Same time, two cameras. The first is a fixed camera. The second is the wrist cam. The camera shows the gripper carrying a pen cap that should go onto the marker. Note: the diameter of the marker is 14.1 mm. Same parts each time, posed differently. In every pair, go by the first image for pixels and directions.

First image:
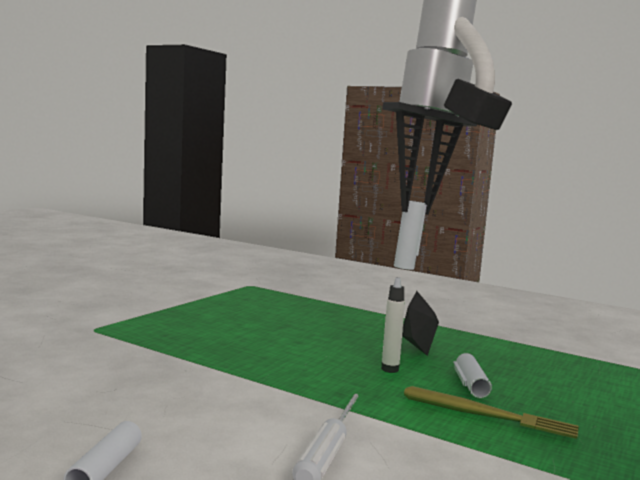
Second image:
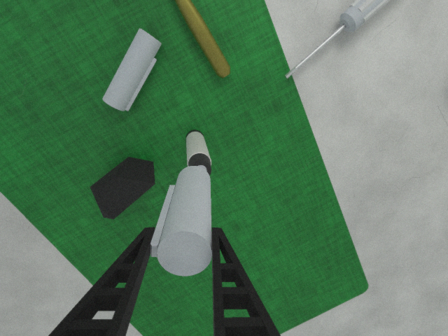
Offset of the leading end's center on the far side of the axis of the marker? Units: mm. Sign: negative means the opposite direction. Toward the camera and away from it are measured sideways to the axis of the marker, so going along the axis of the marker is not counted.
2.2

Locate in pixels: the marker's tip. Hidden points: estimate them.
[398, 277]

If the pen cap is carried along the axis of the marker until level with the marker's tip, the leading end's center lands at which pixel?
[403, 277]

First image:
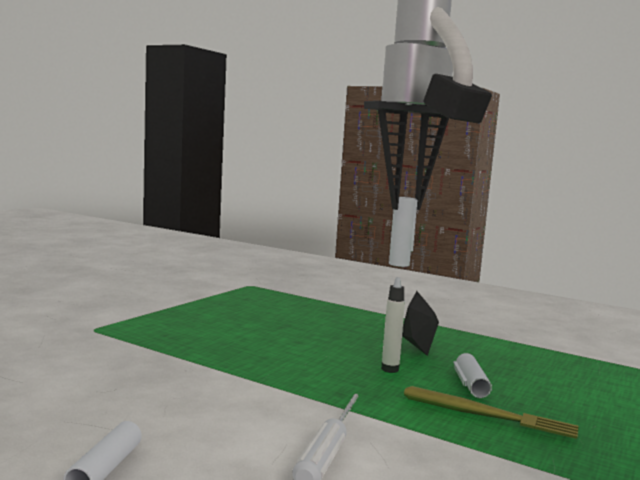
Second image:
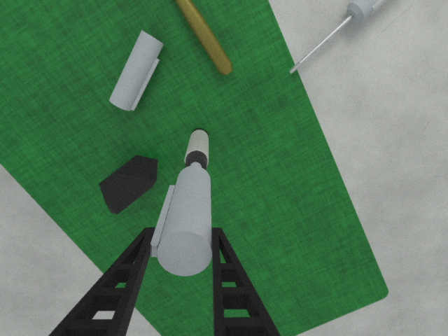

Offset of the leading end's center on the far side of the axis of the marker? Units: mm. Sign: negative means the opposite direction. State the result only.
0.0

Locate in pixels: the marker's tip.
[398, 277]

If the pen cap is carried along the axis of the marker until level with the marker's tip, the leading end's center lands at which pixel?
[398, 277]

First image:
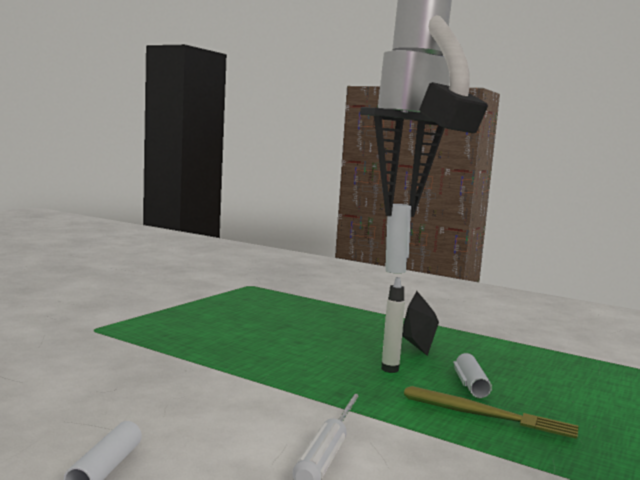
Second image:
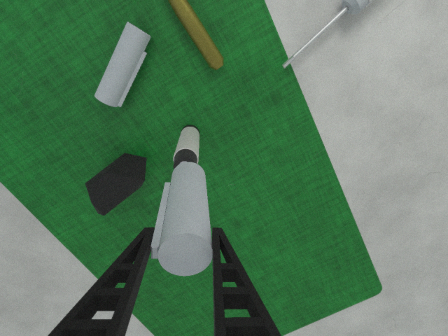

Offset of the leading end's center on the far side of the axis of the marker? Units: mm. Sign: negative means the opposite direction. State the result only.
-1.6

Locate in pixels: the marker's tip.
[398, 277]

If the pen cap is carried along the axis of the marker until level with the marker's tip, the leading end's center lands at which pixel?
[395, 277]

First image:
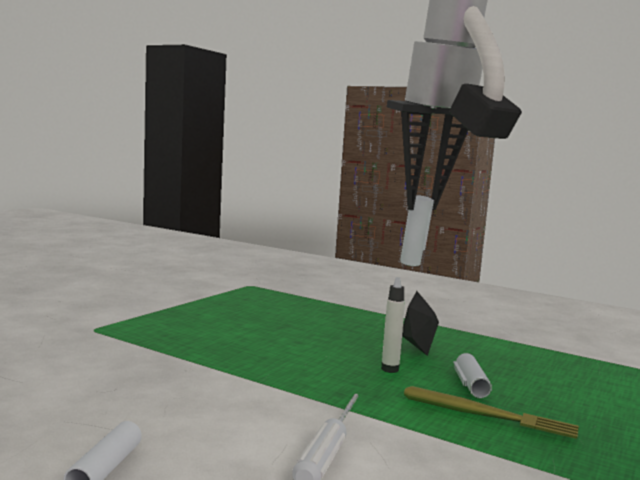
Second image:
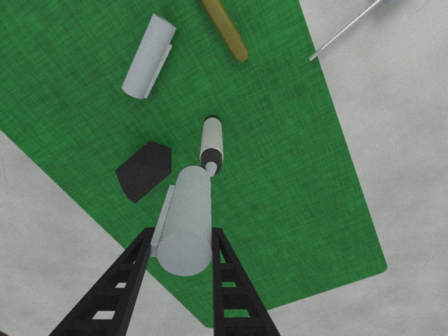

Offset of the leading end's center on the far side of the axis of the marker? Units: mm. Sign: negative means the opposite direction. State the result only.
2.4

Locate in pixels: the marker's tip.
[398, 277]

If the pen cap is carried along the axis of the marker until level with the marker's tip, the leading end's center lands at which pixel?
[408, 278]

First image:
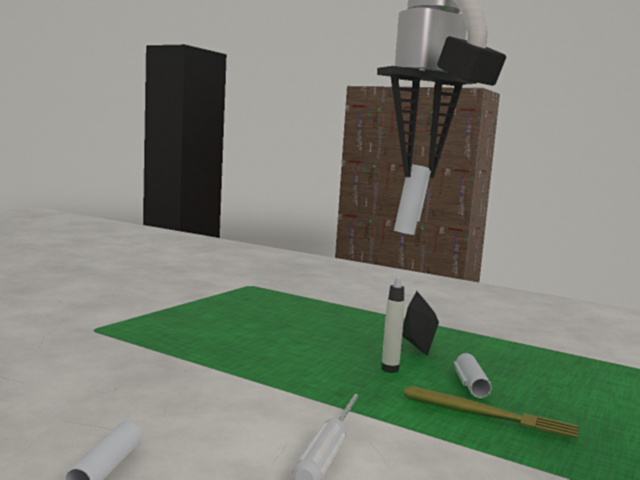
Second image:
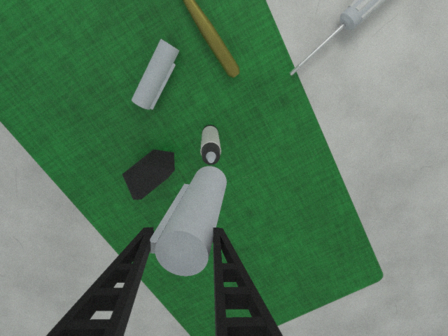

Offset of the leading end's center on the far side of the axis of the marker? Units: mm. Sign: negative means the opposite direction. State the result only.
-0.9

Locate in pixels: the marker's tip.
[398, 277]

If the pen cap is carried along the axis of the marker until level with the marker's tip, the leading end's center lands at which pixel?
[400, 278]
